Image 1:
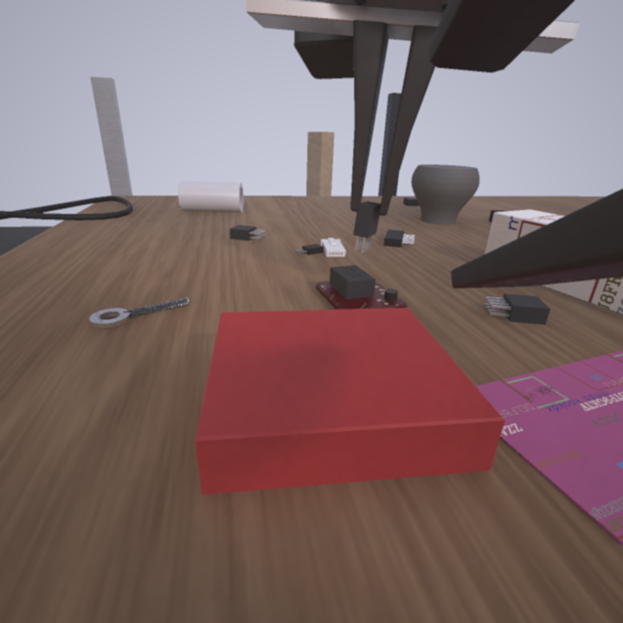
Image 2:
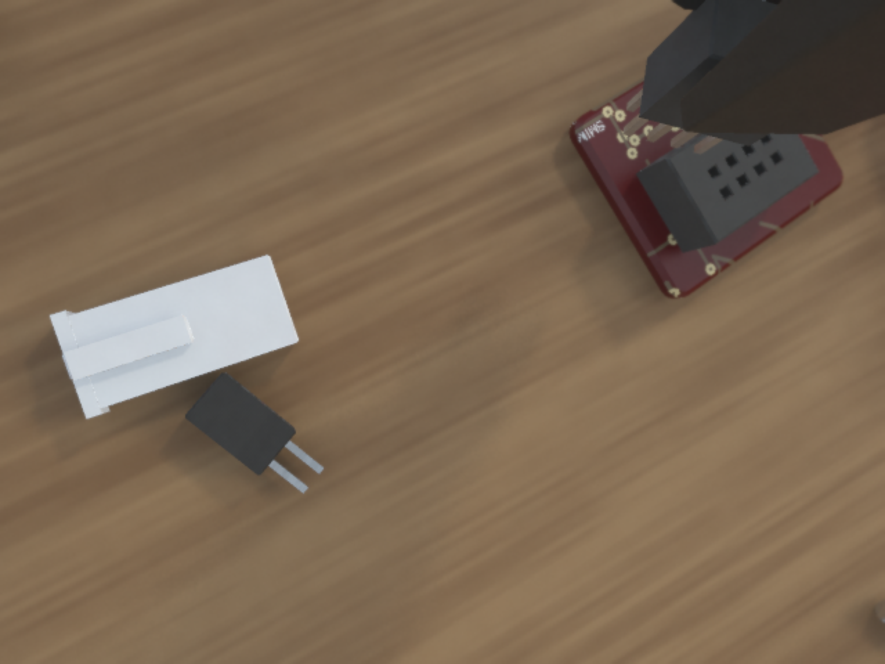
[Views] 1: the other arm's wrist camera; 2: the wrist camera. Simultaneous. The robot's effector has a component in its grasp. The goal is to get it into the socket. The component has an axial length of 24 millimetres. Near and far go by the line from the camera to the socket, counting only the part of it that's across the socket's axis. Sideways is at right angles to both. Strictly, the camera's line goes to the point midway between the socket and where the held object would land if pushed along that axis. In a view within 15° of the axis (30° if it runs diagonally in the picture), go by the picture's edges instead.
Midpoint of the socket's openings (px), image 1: [352, 272]
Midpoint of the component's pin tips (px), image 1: [362, 249]
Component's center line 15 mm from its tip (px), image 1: [367, 221]
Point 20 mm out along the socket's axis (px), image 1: [355, 232]
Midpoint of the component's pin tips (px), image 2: [664, 128]
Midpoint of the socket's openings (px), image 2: [746, 164]
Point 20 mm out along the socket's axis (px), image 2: [848, 123]
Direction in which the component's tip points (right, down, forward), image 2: [-0.19, 0.12, 0.98]
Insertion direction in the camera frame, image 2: [-0.22, 0.04, 0.98]
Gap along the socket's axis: 7.1 mm
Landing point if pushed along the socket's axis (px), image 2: [638, 143]
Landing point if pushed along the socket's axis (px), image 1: [361, 262]
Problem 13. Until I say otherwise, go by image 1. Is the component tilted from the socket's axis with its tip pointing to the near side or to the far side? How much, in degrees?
Near side, 1 degree
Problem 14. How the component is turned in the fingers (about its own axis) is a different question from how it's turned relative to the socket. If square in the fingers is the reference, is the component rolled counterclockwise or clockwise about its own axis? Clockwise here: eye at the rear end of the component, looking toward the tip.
Clockwise
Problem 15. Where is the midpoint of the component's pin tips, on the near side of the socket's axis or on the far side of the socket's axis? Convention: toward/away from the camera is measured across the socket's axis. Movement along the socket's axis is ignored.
Far side
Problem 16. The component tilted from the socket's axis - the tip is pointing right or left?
Left
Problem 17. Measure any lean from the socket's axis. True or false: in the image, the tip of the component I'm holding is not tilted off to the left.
False
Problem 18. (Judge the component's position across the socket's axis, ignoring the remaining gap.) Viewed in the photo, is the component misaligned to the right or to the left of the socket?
Right
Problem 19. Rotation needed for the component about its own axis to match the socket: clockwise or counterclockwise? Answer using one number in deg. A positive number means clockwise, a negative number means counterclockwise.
-44
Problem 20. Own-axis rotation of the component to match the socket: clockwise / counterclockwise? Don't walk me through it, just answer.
Counterclockwise
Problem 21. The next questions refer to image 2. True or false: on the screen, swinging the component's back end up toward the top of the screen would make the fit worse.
True
